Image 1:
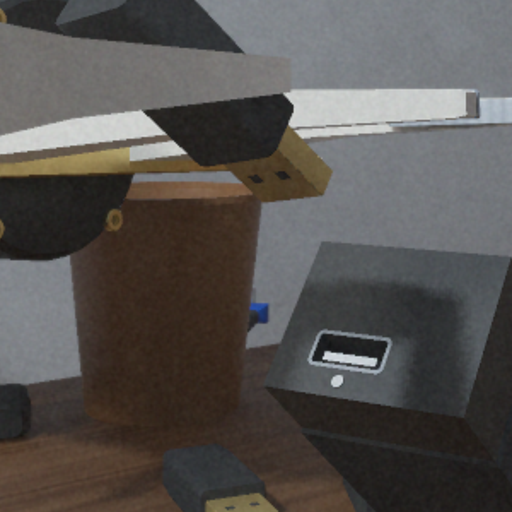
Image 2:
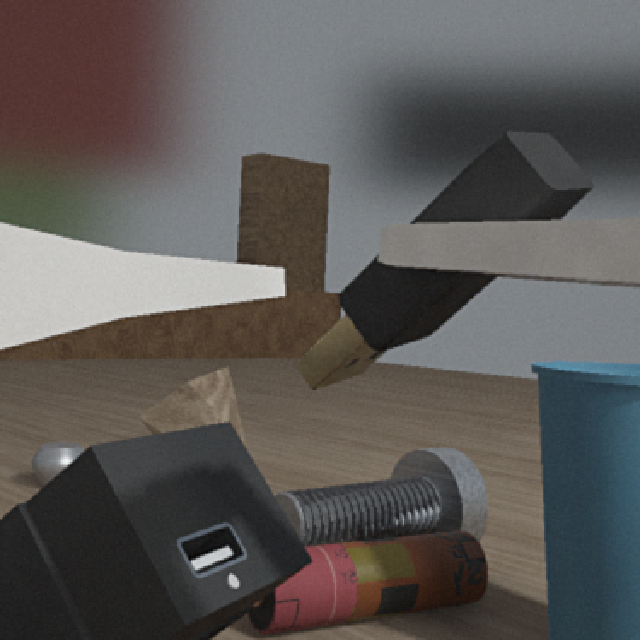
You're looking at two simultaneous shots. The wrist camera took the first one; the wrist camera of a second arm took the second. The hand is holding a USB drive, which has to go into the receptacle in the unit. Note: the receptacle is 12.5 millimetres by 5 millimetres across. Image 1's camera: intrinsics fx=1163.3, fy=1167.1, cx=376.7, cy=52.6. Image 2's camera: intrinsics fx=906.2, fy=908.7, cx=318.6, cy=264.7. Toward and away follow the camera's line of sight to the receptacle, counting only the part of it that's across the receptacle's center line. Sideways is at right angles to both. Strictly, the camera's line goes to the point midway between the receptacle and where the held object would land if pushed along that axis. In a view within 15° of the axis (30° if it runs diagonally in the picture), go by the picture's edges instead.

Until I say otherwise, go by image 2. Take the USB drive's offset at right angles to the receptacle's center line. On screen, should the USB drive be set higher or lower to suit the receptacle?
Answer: lower

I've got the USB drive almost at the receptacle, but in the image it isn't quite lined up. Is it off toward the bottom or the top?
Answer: top

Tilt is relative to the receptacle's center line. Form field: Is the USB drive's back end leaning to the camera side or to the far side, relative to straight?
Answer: The back end leans 12° to the camera side.

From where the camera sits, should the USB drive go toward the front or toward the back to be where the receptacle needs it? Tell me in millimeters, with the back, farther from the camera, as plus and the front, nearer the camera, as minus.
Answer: -3.2 mm

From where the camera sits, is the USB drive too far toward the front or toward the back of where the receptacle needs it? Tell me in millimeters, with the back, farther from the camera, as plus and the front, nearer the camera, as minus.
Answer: +3.2 mm
